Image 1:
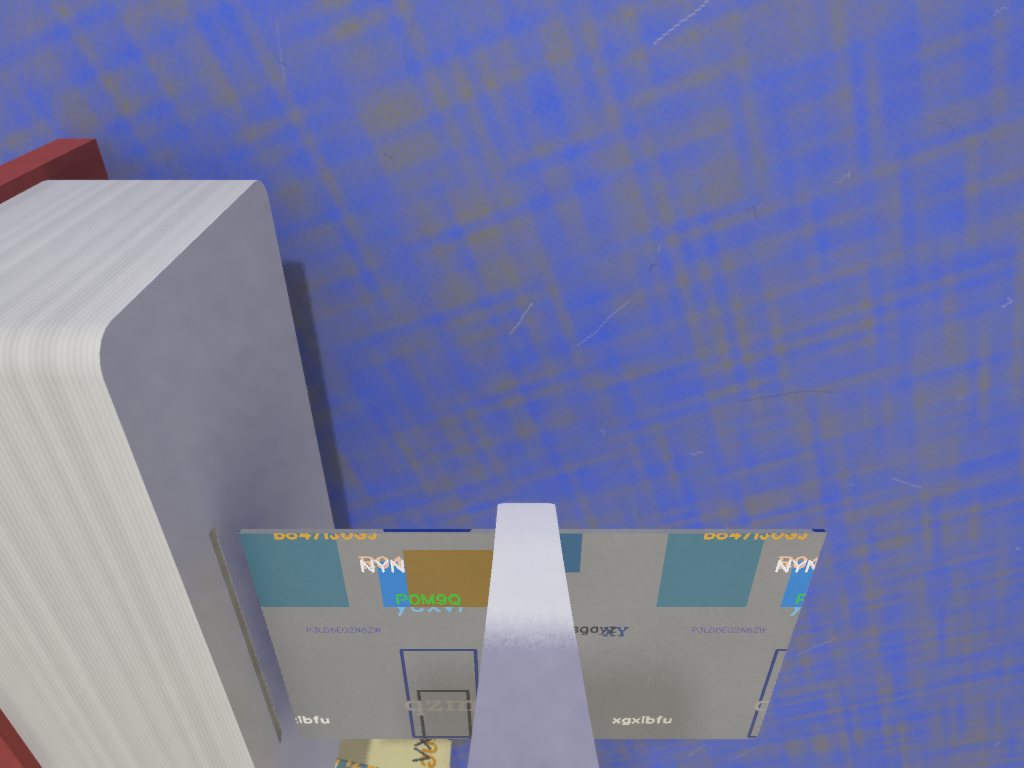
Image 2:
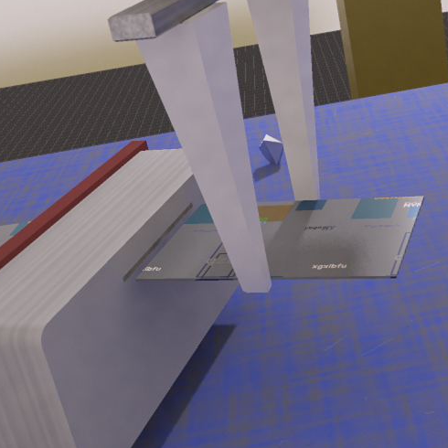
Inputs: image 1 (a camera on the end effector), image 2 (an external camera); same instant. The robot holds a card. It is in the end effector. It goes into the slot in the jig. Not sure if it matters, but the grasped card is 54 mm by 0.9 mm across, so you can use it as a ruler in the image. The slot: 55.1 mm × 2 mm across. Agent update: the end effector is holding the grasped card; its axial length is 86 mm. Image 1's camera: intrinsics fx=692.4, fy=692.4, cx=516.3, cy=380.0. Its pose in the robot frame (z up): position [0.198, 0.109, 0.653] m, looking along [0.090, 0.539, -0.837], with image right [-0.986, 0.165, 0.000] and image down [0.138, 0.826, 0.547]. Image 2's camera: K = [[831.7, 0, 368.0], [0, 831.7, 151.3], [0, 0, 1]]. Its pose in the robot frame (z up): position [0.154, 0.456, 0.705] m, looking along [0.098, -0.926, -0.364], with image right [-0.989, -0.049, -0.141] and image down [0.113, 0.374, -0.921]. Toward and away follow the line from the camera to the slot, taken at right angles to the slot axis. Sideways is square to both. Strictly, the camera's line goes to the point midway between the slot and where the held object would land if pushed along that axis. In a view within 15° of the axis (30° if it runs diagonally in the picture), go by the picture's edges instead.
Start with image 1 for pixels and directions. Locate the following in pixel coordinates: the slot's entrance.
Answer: (250, 648)

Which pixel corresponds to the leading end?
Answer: (274, 646)

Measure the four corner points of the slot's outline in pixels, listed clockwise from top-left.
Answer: (214, 526), (282, 732), (279, 742), (209, 536)

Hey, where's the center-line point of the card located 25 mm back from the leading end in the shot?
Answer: (423, 646)

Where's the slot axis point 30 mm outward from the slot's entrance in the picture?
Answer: (430, 648)

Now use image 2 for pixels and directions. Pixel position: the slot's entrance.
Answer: (160, 239)

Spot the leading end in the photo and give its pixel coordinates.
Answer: (170, 239)

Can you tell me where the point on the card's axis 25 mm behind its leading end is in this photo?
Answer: (237, 237)

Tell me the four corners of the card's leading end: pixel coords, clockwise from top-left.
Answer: (199, 205), (199, 207), (137, 279), (136, 276)

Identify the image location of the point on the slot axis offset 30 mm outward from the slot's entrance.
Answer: (240, 237)

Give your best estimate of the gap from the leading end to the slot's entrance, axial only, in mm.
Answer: 4

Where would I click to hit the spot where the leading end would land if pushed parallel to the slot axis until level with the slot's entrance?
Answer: (160, 239)

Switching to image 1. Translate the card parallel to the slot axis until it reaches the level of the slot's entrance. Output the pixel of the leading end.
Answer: (251, 646)

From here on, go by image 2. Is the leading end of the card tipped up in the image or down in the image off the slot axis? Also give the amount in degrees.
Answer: 0 degrees

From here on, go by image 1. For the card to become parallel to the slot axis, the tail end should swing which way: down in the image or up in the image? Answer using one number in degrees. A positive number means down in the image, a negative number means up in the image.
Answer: 0
